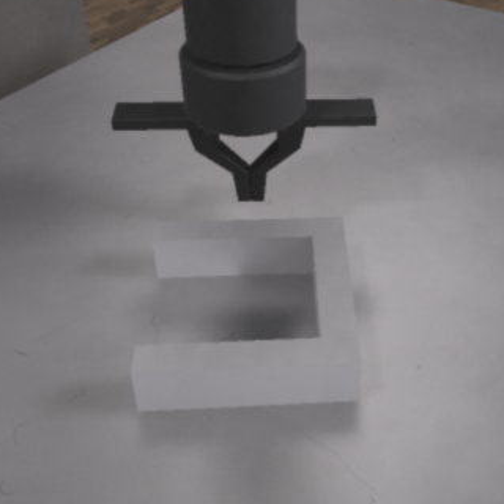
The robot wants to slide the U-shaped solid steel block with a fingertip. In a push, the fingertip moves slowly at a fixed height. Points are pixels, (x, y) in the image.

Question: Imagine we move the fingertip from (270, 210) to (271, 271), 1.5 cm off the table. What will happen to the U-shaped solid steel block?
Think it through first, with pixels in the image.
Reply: In the image, it goes mostly down.
The center of mass is at (273, 304). Projected to the push's height, it's at (273, 297).
The push's line passes through the center of mass.
Pushing down, through the center of mass, slides it with almost no turn.
Answer: It slides along with almost no turn.
